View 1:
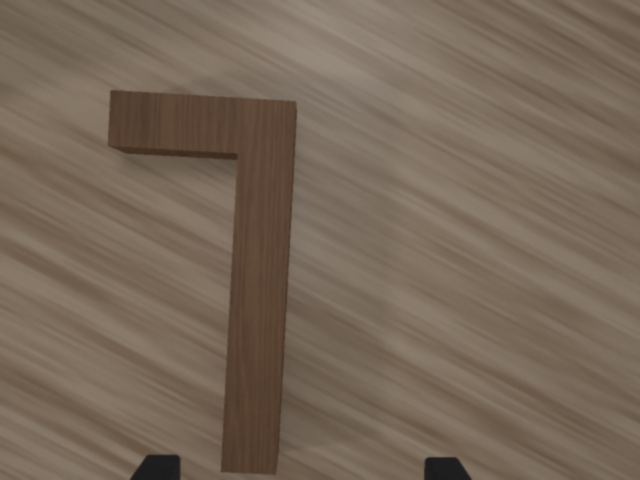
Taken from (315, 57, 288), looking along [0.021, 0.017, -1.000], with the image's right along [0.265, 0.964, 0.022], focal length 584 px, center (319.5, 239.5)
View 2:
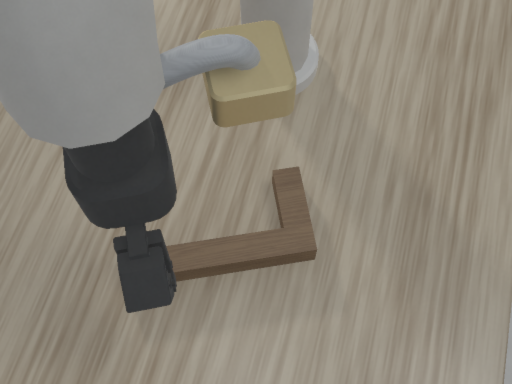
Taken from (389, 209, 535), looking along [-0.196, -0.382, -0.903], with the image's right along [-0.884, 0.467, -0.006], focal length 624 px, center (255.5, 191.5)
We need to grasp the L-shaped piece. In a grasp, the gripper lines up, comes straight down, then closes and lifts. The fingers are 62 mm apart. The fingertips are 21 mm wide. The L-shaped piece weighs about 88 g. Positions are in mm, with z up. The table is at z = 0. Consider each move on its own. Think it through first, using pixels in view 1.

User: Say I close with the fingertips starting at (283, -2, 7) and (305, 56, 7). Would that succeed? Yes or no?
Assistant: Open fingertips: (172, 199) and (301, 211)
Their height above the table: 7 mm
Way in: clear.
The fingers overlap it by 19 mm from their tips.
Width at the pads: 26 mm
Once gripped, the pads press on it head-on.
Weight: about 88 g
Center of mass: (240, 244), 21 mm horizontally from the middle of where it's gripped
The pads can hold that.
Answer: Yes

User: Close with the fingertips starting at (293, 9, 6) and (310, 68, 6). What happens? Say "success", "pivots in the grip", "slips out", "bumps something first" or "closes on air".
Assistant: Open fingertips: (199, 213) and (328, 215)
Their height above the table: 6 mm
Way in: clear.
The fingers overlap it by 20 mm from their tips.
Width at the pads: 24 mm
Once gripped, the pads press on it head-on.
Weight: about 88 g
Center of mass: (240, 244), 18 mm horizontally from the middle of where it's gripped
The pads can hold that.
Answer: success

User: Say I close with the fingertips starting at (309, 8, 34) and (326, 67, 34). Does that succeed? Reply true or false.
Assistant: Open fingertips: (195, 247) and (337, 249)
Their height above the table: 34 mm
Way in: clear.
Between the pads: nothing. They close 7 mm short of it.
Answer: false

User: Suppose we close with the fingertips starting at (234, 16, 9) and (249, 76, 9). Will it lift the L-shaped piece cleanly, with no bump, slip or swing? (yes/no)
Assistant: Open fingertips: (179, 89) and (310, 87)
Their height above the table: 9 mm
Way in: a finger hits the L-shaped piece at (152, 105).
Answer: no

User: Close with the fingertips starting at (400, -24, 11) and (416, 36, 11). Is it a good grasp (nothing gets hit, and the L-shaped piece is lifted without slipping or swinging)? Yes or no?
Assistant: Open fingertips: (192, 449) and (322, 445)
Their height above the table: 11 mm
Way in: clear.
The fingers overlap it by 15 mm from their tips.
Width at the pads: 25 mm
Once gripped, the pads press on it head-on.
Weight: about 88 g
Center of mass: (240, 244), 97 mm horizontally from the middle of where it's gripped
The pads can hold that.
Answer: Yes

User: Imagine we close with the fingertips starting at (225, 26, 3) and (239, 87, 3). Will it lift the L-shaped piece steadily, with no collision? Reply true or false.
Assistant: Open fingertips: (197, 68) and (325, 65)
Their height above the table: 3 mm
Way in: clear.
Between the pads: nothing. They close 7 mm to the side of it.
Answer: false
